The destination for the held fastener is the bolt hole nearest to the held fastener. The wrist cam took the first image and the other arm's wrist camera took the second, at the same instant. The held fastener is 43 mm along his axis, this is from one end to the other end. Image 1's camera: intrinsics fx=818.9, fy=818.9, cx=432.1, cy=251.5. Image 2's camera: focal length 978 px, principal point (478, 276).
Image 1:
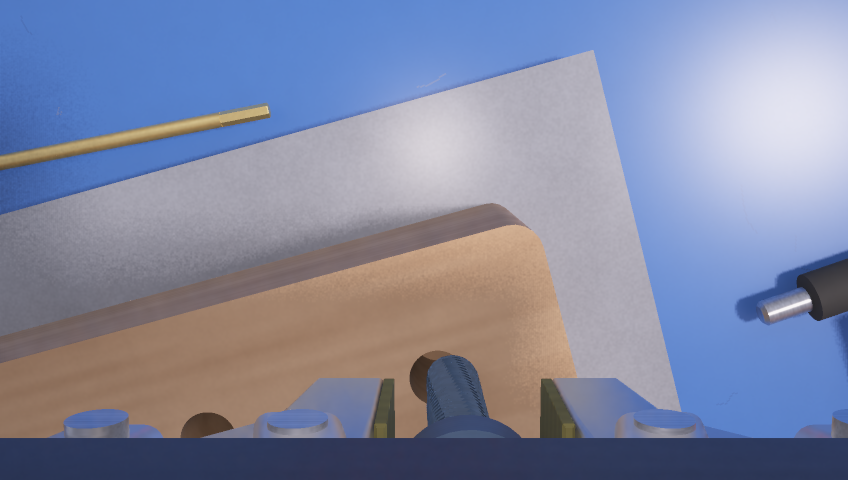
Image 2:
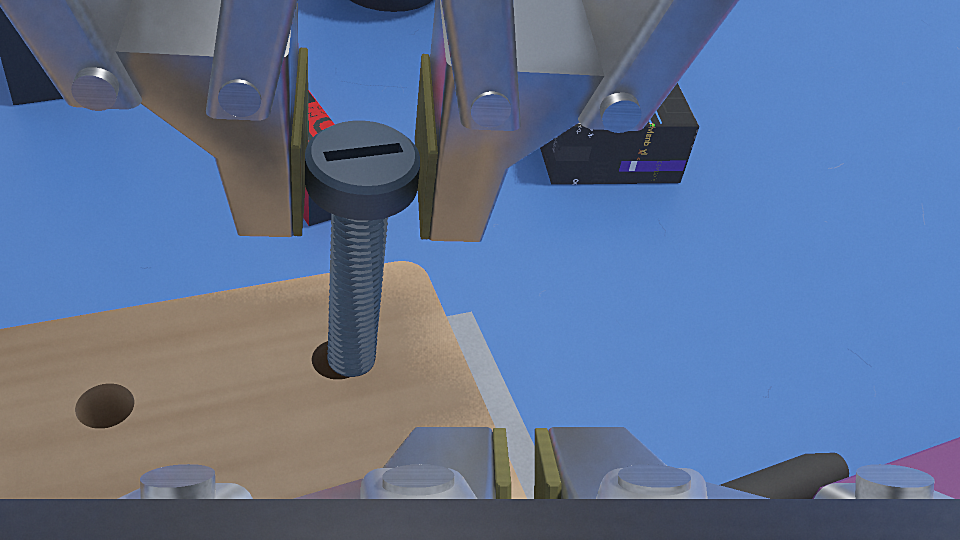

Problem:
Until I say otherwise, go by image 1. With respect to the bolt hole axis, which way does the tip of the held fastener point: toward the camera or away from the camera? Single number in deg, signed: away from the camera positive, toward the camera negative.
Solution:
-0.5

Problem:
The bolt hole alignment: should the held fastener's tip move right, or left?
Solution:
Left

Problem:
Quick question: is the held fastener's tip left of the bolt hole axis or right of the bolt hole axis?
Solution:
Right

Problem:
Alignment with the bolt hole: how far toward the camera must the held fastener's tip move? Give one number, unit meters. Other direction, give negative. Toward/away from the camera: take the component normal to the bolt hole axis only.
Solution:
0.0003

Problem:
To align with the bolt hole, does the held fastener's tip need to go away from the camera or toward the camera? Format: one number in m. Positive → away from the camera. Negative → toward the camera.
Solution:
-0.0003

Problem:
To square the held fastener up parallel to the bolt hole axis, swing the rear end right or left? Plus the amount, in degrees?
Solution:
Left, 0.9°
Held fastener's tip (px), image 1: (452, 379)
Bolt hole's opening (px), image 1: (437, 378)
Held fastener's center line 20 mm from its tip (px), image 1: (458, 426)
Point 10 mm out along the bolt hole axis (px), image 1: (438, 398)
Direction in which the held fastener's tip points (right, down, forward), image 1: [-0.02, -0.14, 0.99]
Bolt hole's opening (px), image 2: (338, 359)
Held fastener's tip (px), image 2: (351, 359)
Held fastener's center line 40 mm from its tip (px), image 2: (362, 169)
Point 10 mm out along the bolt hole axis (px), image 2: (338, 317)
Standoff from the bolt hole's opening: 0.0002 m
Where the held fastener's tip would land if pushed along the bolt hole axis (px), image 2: (351, 360)
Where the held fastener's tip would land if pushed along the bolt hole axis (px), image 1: (452, 379)
